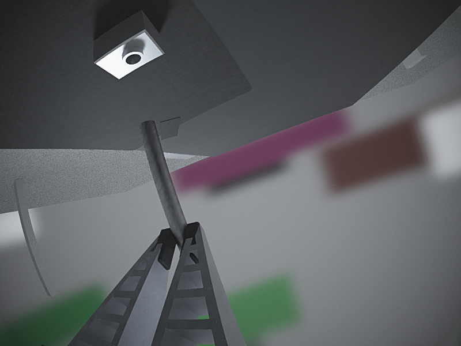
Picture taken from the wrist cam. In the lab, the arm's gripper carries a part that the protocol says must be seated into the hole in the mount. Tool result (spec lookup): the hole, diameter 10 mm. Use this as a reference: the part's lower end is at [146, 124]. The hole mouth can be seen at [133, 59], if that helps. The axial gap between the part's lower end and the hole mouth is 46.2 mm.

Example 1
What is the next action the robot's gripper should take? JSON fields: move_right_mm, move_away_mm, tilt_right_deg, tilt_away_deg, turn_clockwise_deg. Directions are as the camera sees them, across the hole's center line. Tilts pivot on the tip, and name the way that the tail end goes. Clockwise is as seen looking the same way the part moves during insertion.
{"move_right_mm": -0.3, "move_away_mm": -0.4, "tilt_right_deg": 0, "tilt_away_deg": 0, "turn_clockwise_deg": 0}
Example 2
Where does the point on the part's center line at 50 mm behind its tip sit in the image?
[175, 216]
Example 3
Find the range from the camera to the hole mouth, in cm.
13.3 cm
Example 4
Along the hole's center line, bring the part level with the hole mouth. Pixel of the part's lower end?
[133, 59]
